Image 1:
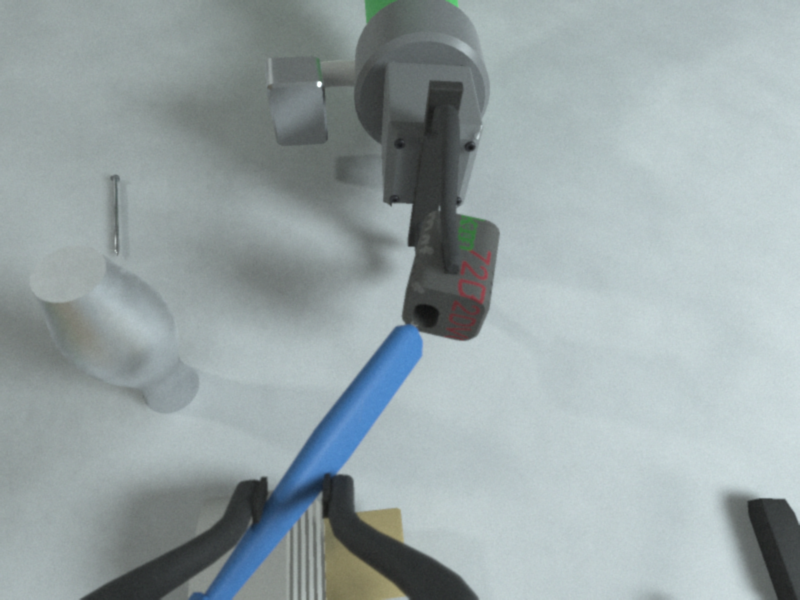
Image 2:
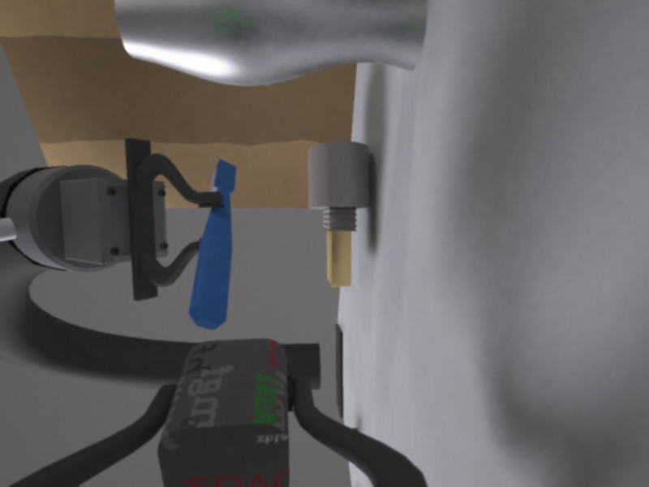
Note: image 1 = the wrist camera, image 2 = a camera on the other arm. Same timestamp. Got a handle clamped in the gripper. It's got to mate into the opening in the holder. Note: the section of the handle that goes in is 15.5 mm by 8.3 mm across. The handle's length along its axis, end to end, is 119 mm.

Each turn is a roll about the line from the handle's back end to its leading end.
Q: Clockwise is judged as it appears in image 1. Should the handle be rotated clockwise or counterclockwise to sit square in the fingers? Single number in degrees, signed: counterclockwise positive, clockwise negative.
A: -31
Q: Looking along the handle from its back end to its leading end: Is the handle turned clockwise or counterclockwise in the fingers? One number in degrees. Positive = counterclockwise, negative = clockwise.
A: 31
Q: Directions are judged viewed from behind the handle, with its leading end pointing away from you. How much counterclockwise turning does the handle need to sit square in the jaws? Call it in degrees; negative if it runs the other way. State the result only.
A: -31
